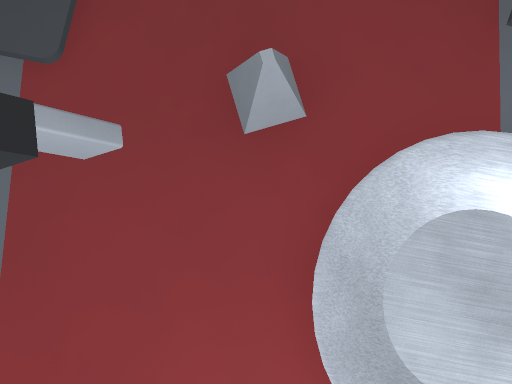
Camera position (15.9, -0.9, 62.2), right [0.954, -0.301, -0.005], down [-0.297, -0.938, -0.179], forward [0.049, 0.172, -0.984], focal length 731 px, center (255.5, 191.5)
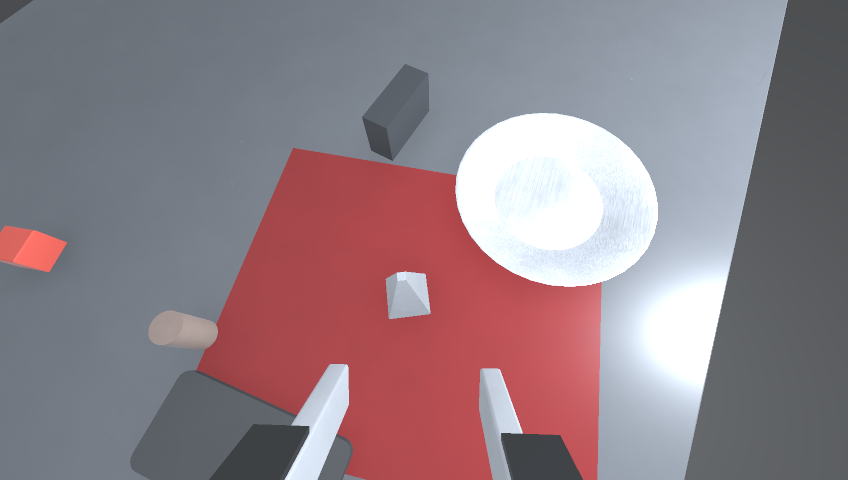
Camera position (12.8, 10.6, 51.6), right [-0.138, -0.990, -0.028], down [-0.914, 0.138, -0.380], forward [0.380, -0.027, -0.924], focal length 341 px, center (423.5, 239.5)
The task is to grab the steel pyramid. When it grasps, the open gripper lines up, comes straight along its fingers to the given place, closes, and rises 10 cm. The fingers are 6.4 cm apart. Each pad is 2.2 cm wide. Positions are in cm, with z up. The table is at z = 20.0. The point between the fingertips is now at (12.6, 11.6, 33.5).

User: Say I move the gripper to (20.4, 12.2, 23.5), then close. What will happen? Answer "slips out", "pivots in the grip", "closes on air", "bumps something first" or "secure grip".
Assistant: secure grip

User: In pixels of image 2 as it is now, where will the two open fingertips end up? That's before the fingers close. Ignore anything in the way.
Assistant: (364, 285) and (440, 287)

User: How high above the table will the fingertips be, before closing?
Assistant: 3.5 cm

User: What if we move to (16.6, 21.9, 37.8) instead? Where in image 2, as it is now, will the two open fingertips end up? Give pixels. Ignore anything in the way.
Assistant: (71, 319) and (222, 323)

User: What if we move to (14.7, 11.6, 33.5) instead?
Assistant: (346, 341) and (471, 344)

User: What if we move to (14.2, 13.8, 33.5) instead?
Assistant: (304, 358) and (431, 361)

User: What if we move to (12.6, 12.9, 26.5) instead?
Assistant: (354, 386) and (448, 389)

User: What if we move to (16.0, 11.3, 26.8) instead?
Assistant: (373, 332) and (463, 334)

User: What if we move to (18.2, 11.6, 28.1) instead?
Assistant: (362, 297) and (453, 299)

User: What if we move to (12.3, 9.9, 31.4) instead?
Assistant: (389, 386) and (508, 390)

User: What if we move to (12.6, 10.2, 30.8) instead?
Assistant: (384, 381) and (498, 384)
